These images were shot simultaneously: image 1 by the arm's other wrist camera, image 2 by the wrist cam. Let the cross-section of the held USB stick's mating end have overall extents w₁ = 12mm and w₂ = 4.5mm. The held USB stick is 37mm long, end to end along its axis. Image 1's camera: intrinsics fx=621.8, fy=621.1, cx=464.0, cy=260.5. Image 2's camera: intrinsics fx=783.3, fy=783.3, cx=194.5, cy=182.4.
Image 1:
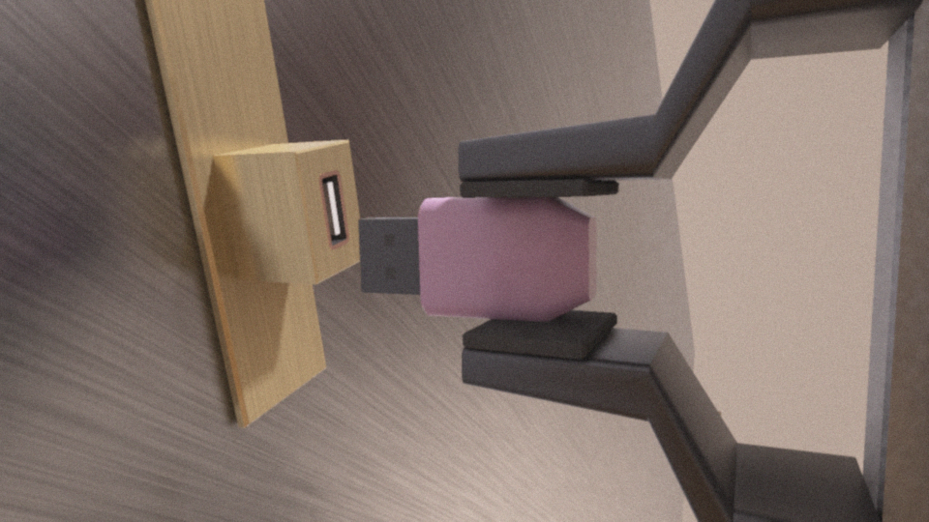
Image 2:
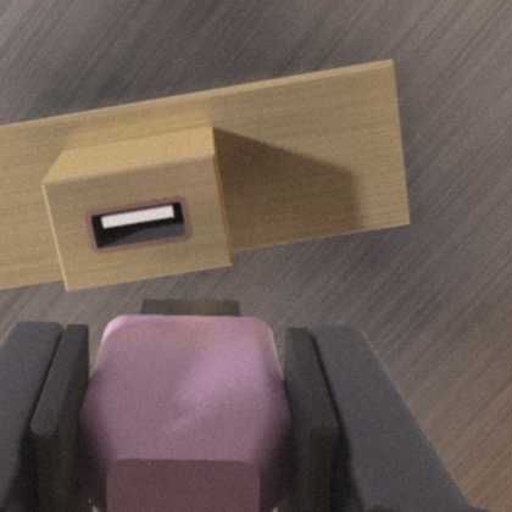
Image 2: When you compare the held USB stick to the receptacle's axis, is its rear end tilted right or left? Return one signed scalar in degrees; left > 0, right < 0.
1
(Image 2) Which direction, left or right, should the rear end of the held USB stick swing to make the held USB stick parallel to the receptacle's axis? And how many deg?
1 degree right
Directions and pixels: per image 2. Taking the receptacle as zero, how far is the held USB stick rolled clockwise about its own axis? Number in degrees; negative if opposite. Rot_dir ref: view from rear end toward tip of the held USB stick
11
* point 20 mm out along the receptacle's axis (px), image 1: (431, 209)
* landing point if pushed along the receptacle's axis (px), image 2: (190, 279)
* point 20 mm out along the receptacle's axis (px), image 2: (125, 283)
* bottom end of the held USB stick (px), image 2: (190, 316)
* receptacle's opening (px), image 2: (138, 225)
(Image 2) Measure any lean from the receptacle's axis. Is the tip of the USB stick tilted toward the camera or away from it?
away
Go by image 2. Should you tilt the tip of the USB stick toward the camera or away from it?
toward
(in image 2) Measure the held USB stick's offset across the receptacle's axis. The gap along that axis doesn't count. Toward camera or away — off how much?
7.1 mm away from the camera.
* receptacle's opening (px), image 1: (334, 209)
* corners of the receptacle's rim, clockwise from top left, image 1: (321, 178), (337, 173), (347, 239), (331, 246)
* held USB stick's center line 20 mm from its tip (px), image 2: (187, 392)
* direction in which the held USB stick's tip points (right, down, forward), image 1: [-0.93, -0.02, 0.36]
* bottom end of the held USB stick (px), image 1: (365, 254)
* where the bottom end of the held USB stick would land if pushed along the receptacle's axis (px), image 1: (308, 252)
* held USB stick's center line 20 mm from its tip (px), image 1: (479, 256)
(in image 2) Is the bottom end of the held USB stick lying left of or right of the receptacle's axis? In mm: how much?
7.8 mm right
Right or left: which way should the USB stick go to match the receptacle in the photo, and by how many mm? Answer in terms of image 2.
Left, 7.8 mm
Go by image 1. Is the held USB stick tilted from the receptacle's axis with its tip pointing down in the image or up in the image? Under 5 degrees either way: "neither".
neither
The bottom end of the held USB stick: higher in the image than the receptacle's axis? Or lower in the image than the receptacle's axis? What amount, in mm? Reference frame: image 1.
7.7 mm lower
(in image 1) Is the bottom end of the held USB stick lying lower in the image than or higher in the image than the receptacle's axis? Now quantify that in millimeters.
7.7 mm lower
